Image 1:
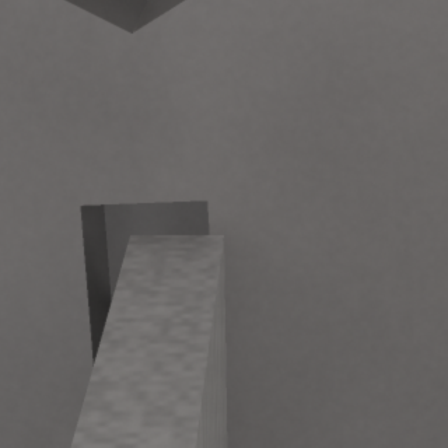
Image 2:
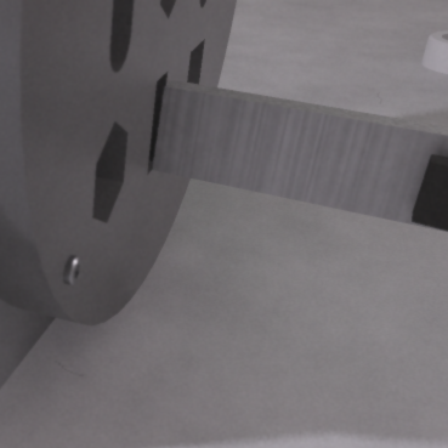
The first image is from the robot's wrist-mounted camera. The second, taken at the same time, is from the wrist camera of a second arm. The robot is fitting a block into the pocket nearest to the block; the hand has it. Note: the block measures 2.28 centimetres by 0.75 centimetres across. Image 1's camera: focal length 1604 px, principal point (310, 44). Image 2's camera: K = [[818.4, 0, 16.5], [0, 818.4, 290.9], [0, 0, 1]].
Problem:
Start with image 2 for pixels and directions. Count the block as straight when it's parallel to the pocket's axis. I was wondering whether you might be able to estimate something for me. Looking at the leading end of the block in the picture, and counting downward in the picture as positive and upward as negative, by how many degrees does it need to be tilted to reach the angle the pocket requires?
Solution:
+2°

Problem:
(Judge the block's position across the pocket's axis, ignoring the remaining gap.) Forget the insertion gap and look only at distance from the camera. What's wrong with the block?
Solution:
Too far from the camera.
